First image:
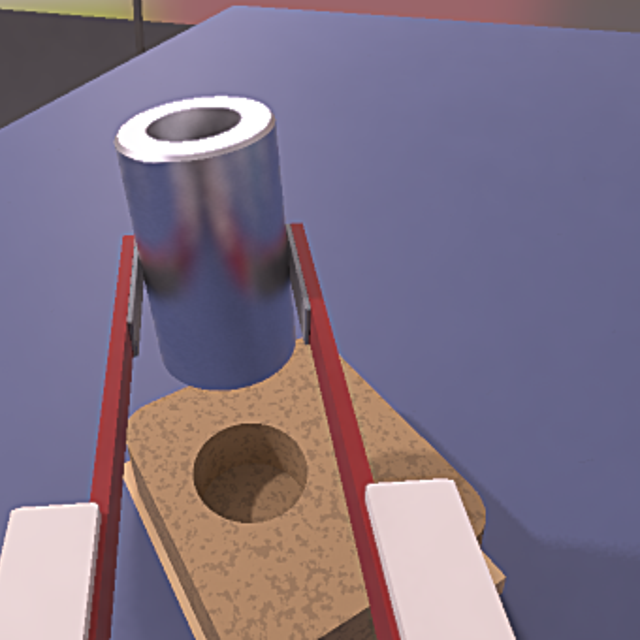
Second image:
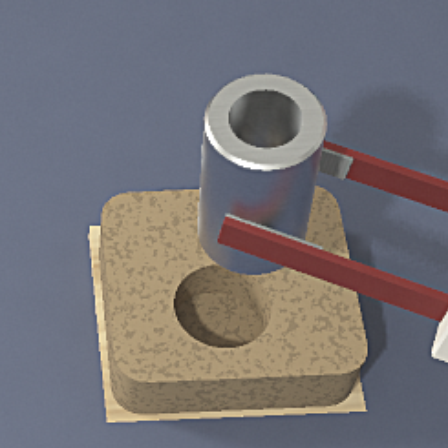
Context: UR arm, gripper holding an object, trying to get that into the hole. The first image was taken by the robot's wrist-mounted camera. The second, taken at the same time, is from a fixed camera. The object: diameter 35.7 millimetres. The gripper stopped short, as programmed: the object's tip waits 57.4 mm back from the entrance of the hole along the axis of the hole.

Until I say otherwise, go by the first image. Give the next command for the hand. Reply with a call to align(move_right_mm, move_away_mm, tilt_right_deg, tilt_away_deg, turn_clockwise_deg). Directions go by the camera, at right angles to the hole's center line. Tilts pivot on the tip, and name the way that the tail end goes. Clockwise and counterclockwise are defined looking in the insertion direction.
align(2.4, 3.8, 2, -3, 0)
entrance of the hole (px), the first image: (249, 469)
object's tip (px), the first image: (227, 341)
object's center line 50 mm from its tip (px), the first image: (200, 169)
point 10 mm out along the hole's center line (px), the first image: (247, 448)
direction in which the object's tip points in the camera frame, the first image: [0.14, 0.88, 0.45]
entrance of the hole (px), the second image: (222, 305)
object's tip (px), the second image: (251, 229)
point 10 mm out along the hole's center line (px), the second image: (225, 292)
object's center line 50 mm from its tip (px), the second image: (262, 140)
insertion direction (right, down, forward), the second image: [0.03, 0.53, 0.85]
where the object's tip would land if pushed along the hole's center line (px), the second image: (230, 314)
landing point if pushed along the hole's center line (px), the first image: (243, 480)
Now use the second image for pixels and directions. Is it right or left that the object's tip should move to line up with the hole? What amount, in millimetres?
left, 4 mm
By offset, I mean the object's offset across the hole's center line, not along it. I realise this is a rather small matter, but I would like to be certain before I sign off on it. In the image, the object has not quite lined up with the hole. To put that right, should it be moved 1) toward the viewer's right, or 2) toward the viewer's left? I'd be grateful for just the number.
2
